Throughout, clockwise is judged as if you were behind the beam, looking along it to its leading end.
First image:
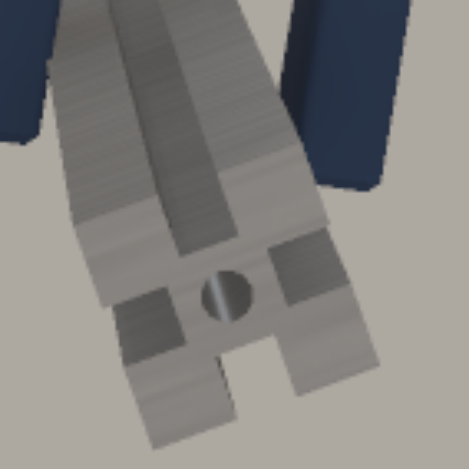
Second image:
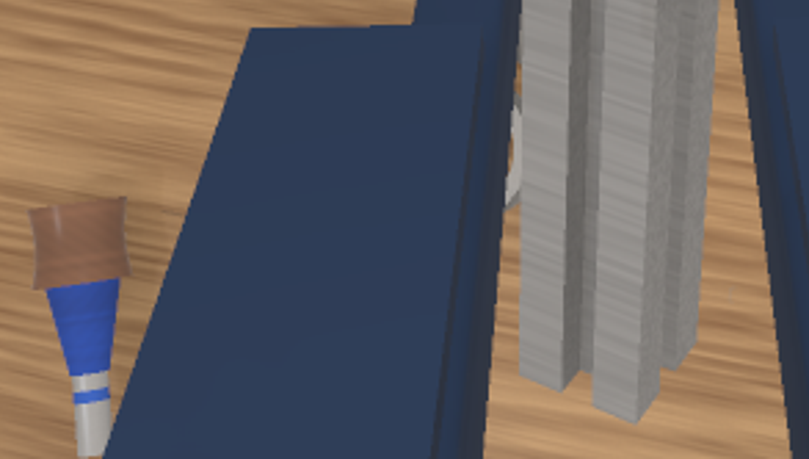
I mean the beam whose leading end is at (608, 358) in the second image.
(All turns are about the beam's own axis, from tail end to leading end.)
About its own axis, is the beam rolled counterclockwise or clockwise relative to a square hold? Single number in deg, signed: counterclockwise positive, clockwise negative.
-29
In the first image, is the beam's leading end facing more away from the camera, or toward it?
Toward
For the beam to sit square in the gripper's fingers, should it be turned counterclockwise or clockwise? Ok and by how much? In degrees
29° counterclockwise
